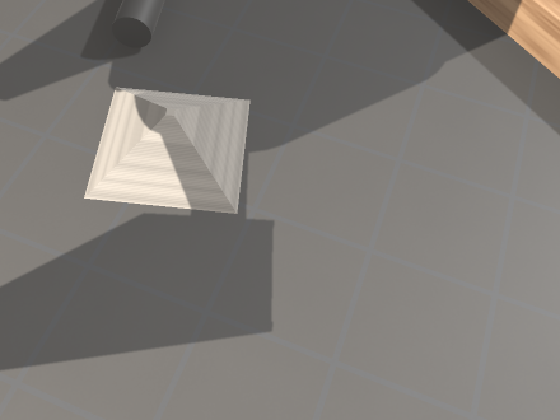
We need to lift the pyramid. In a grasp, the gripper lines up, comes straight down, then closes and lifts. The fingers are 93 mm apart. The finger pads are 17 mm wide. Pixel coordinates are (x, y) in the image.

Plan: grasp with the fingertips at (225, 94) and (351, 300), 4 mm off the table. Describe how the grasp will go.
A finger hits the pyramid on the way in.
